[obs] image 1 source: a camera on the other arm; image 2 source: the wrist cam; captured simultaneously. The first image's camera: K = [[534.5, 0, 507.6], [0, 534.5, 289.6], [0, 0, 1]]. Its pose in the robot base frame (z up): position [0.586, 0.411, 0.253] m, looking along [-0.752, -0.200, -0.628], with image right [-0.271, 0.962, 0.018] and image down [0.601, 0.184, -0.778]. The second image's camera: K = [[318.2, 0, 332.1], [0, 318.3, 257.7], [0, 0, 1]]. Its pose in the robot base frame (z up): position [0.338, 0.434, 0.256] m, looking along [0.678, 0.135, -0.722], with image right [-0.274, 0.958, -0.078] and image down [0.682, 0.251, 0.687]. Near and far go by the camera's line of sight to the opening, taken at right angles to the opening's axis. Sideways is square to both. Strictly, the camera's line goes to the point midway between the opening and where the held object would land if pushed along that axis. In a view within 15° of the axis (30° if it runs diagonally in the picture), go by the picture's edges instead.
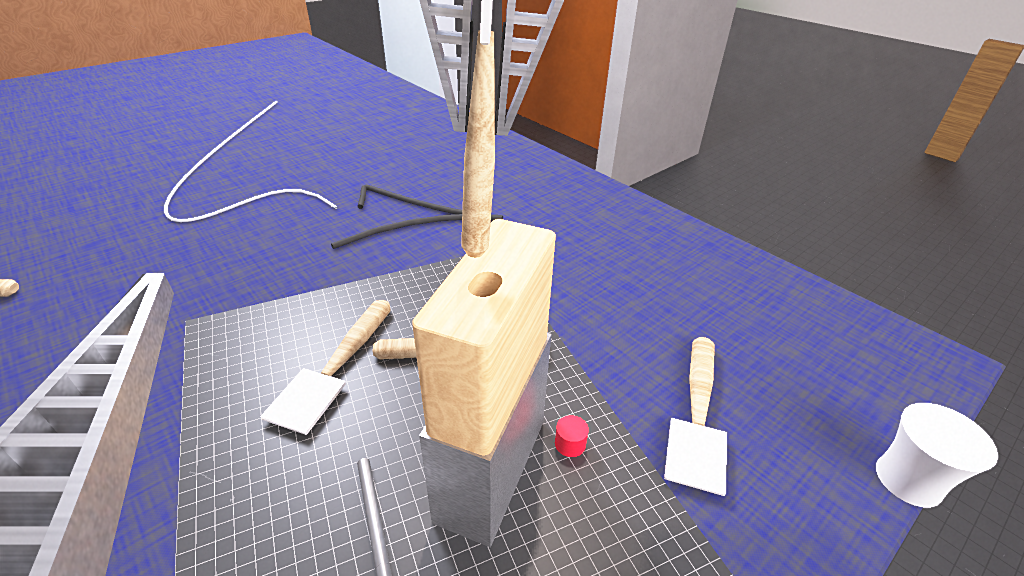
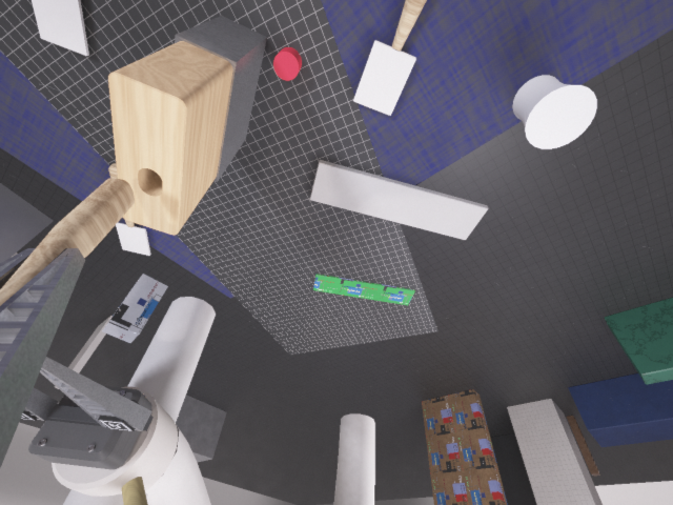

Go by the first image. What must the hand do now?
Swing the held handle's tail end 4° left, pivoting on its leading end. Roll it 22° clockwise, as seen from its tail end. Move the held handle 0.4 cm right and 0.4 cm closer to the camera. Then guide it straight in.

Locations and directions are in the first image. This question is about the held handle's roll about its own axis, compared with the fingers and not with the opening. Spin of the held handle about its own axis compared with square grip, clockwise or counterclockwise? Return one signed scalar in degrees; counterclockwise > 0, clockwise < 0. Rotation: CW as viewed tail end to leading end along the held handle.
0
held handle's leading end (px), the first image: (474, 251)
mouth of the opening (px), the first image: (485, 283)
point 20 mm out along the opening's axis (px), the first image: (484, 238)
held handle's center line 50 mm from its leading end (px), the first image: (482, 113)
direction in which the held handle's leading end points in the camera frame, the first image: [-0.08, 0.79, 0.60]
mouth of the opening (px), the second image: (150, 182)
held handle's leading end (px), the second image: (125, 188)
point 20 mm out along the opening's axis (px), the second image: (127, 207)
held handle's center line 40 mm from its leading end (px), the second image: (66, 246)
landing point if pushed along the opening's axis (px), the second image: (138, 174)
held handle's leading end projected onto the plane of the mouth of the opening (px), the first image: (475, 277)
